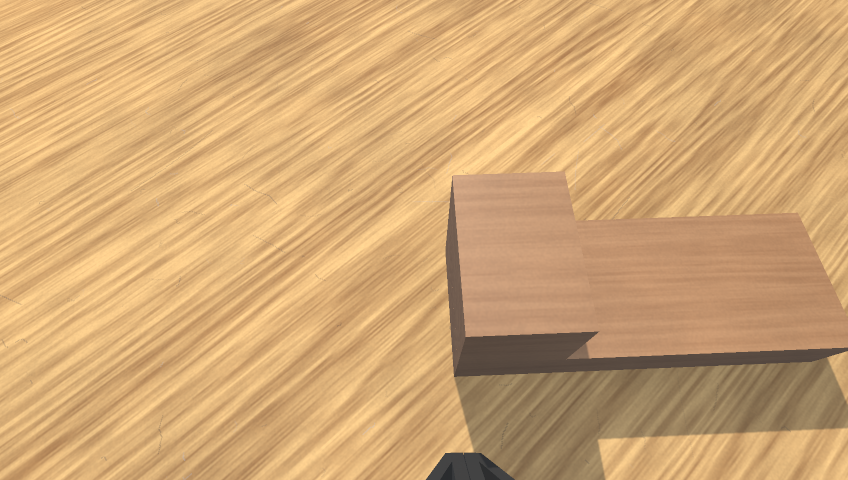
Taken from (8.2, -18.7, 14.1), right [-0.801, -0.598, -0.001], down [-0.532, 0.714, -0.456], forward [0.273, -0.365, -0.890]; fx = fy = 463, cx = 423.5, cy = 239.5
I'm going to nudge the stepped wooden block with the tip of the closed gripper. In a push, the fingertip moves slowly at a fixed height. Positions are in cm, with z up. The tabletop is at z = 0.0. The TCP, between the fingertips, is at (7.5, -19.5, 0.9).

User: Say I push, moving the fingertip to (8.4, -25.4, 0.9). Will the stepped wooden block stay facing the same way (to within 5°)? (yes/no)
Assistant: no
